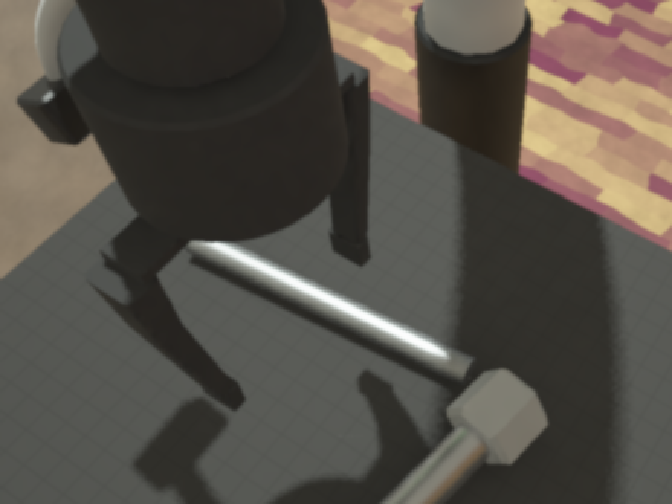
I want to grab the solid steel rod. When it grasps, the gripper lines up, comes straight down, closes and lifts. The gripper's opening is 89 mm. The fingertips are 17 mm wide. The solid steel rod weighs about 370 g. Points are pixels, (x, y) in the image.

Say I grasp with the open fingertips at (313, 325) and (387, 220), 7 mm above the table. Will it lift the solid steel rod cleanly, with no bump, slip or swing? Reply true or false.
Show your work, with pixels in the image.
Way in: clear.
The fingers overlap it by 11 mm from their tips.
Width at the pads: 17 mm
Once gripped, the pads press on it head-on.
Weight: about 370 g
Center of mass: (326, 303), 1 mm horizontally from the middle of where it's gripped
The pads can hold that.
Answer: true
